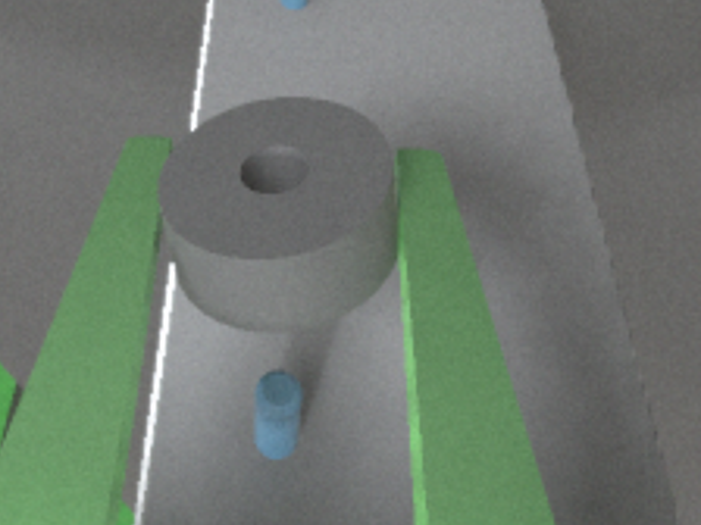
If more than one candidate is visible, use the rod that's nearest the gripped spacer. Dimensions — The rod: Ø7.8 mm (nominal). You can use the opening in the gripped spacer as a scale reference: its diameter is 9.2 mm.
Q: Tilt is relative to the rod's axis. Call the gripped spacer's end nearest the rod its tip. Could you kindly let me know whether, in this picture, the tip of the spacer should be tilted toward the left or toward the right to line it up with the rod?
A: The tip should be tilted toward the left.
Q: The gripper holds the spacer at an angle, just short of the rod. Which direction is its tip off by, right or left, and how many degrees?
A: Right, 10 degrees
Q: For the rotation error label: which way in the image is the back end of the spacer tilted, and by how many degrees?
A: Left, 10°
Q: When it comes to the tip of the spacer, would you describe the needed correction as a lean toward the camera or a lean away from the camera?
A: Away
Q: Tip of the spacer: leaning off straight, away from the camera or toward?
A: Toward
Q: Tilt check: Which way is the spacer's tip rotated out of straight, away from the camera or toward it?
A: The tip is rotated 13° toward the camera.
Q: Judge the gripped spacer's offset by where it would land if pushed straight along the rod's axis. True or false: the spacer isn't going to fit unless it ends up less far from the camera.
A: False
